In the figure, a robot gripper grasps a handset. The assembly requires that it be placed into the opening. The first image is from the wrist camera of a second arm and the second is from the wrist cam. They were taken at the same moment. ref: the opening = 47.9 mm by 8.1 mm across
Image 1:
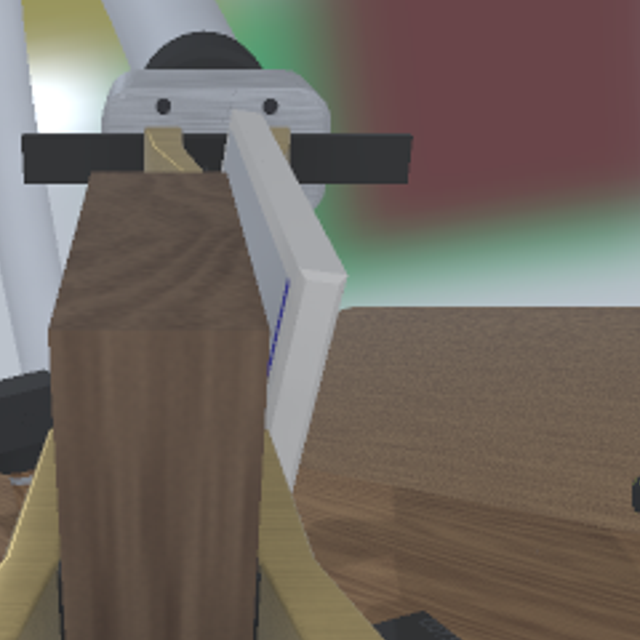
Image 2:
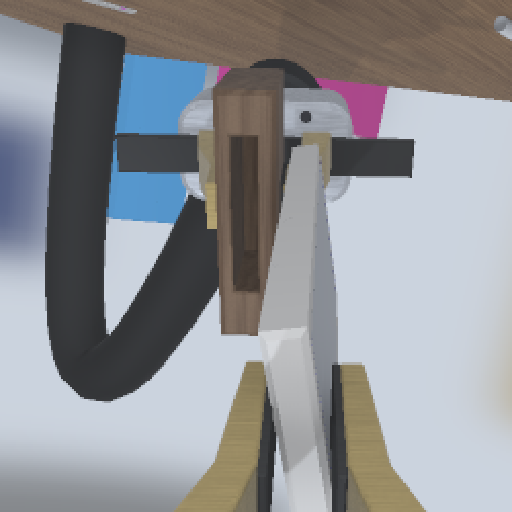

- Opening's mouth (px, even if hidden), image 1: x=156, y=427
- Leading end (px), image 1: x=290, y=414
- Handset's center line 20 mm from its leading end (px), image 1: x=275, y=360
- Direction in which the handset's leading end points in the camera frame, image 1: [0.02, 0.50, -0.87]
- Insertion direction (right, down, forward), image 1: [0.00, 0.47, -0.88]
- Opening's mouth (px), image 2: x=245, y=218
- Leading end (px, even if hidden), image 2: x=315, y=224
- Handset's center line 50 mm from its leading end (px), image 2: x=312, y=292
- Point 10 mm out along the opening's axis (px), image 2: x=242, y=227
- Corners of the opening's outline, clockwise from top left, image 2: x=229, y=136, x=257, y=136, x=259, y=292, x=234, y=291
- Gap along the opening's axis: 4 mm
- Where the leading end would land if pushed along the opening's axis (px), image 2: x=315, y=221
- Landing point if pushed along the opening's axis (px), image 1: x=293, y=424

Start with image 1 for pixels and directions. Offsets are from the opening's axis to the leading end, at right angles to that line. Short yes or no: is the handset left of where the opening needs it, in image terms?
No

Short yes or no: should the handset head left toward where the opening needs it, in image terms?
Yes

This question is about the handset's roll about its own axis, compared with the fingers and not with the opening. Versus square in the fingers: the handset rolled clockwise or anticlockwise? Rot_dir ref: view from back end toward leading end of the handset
Anticlockwise

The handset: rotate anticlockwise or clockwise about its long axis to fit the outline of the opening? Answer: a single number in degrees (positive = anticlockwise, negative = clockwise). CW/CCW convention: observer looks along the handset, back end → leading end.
-8

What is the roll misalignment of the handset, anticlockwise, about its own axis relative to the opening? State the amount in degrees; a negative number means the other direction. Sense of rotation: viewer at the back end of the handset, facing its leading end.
8
